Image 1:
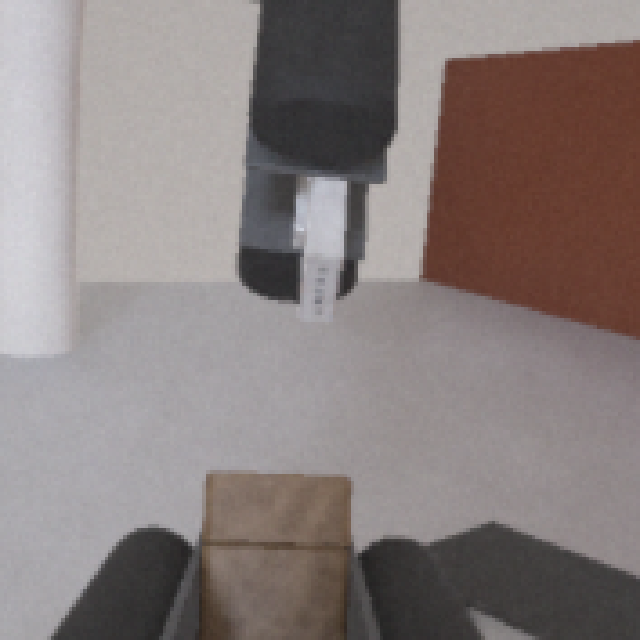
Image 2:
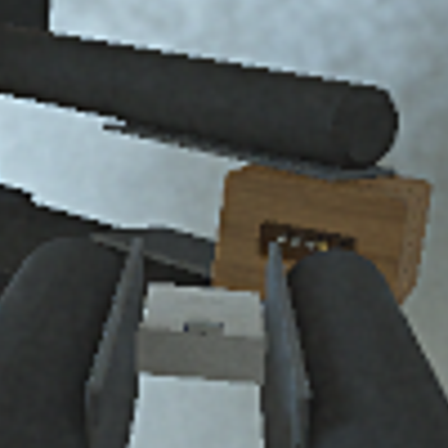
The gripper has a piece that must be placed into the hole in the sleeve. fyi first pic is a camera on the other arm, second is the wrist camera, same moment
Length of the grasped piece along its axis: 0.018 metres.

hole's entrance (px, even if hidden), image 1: [278, 489]
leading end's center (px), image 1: [319, 291]
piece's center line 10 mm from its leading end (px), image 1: [323, 229]
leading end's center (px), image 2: [203, 305]
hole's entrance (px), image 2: [306, 246]
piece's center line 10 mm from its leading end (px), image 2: [202, 332]
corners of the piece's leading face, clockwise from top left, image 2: [149, 282], [260, 292], [256, 328], [146, 319]
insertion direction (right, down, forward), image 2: [0.30, -0.14, 0.94]
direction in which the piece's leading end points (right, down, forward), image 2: [0.00, -0.22, 0.97]
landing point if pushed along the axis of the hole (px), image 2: [260, 268]
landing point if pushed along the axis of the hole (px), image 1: [312, 483]
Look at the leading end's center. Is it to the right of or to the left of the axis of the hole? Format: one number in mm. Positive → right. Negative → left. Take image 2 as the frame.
-6.4
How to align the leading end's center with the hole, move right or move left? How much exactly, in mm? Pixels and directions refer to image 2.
right, 6.4 mm
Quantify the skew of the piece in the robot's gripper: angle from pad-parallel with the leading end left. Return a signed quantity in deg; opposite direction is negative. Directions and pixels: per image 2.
0
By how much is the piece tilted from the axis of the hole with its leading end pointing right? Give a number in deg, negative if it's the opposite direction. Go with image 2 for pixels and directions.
-18
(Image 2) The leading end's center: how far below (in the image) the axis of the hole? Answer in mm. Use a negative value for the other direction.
3.4
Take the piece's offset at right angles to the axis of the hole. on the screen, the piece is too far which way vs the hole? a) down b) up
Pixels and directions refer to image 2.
a
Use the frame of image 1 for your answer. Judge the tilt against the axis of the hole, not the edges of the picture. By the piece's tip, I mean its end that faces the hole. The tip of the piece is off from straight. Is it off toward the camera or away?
toward
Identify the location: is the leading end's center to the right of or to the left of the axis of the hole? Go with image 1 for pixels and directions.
right
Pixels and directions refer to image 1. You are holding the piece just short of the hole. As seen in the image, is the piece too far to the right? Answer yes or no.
Yes
